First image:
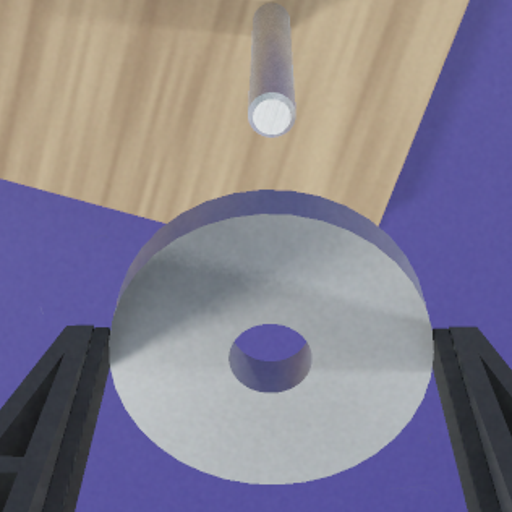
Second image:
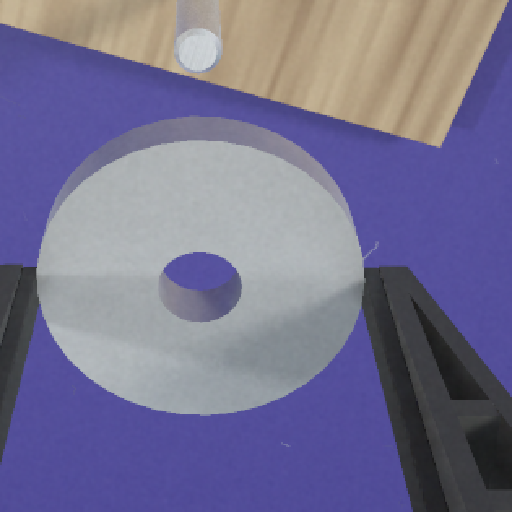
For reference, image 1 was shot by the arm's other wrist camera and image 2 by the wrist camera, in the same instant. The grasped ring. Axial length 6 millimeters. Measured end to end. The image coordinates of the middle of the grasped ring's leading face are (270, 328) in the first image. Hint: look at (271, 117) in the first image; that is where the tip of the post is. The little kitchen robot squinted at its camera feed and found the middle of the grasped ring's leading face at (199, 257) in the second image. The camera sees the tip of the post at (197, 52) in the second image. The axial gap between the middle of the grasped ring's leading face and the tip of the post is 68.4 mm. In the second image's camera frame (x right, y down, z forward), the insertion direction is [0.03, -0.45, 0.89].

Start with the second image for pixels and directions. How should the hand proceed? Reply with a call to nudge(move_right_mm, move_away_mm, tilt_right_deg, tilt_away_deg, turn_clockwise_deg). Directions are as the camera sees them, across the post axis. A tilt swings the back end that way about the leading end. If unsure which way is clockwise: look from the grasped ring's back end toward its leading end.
nudge(-0.3, 0.2, 0, 0, 0)
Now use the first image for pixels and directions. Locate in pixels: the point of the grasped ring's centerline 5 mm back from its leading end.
(270, 352)
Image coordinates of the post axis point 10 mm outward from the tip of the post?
(272, 138)
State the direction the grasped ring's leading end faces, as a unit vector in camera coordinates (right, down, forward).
[0.03, -0.45, 0.89]
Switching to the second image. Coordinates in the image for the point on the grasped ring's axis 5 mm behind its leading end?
(199, 280)
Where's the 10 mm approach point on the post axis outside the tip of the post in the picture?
(197, 73)
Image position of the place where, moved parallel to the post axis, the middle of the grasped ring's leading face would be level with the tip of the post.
(199, 51)
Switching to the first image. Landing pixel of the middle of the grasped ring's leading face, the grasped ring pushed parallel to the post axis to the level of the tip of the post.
(270, 118)
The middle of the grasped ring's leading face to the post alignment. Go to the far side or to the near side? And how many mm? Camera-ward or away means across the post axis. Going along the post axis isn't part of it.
near side, 0.2 mm
